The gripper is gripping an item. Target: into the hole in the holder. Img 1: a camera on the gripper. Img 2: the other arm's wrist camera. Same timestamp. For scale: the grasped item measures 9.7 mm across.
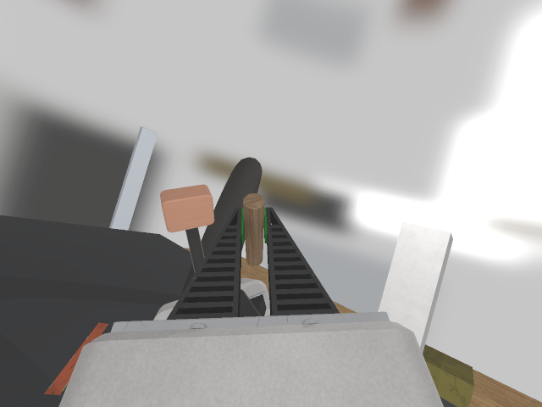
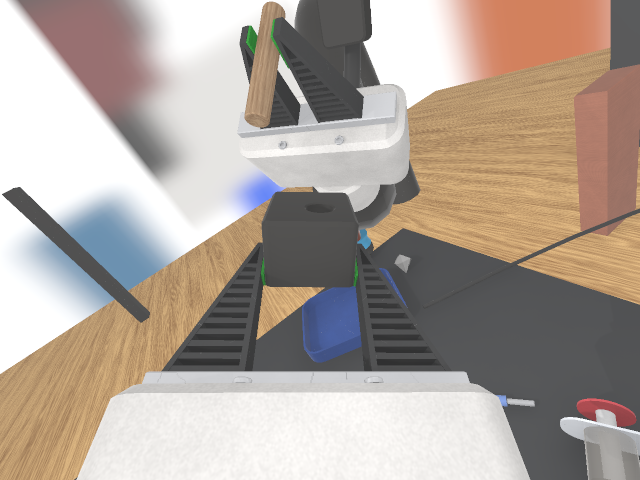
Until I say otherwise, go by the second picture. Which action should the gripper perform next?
Swing the item's tail end 8° to the left and 36° toward the viewer, pivoting on its leading end. Shift the item 23.9 mm to the right and 13.8 mm toward the viewer. Then push it straight in.
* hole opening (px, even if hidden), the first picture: (217, 309)
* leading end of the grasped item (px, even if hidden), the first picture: (254, 259)
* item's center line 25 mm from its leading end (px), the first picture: (254, 234)
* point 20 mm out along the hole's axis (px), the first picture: (211, 280)
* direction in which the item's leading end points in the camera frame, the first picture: [-0.04, 0.67, 0.74]
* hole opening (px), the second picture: (319, 207)
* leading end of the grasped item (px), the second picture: (256, 121)
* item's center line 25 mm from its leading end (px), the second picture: (265, 64)
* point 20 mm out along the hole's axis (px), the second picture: (321, 155)
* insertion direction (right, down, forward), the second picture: [-0.02, 0.90, 0.44]
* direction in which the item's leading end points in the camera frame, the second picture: [-0.11, 0.98, -0.18]
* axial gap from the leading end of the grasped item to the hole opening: 30.4 mm
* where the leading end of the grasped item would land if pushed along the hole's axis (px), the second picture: (261, 197)
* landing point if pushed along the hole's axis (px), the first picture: (261, 305)
